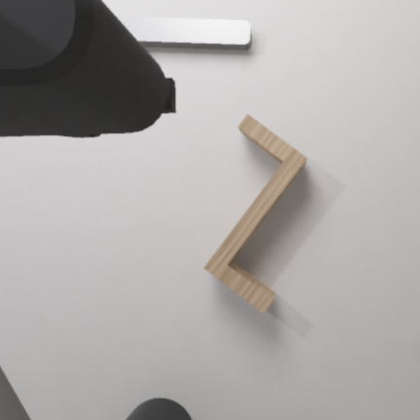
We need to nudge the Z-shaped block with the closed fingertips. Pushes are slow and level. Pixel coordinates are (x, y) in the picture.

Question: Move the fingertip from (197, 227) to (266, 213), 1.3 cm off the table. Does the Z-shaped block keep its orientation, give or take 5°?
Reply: No.
